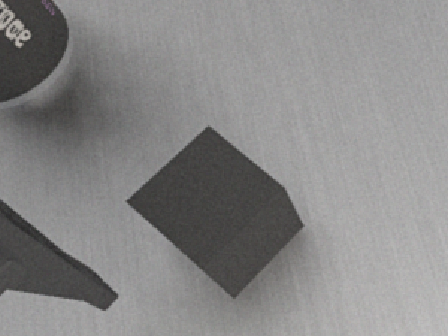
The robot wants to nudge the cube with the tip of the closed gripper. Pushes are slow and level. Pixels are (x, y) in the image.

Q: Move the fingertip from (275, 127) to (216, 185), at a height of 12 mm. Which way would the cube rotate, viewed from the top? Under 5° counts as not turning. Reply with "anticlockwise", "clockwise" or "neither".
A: anticlockwise
